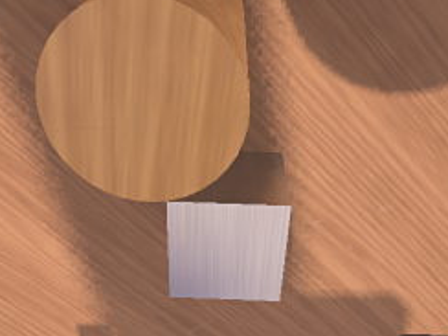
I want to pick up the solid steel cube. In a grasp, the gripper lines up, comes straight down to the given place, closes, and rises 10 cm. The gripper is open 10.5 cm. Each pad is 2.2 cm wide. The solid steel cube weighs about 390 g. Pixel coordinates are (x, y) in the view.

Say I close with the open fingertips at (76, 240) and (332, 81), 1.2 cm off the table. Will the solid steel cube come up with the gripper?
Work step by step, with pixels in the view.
Way in: clear.
The fingers overlap it by 2.5 cm from their tips.
They meet a corner or a slope.
That's too steep for friction to hold.
Answer: No
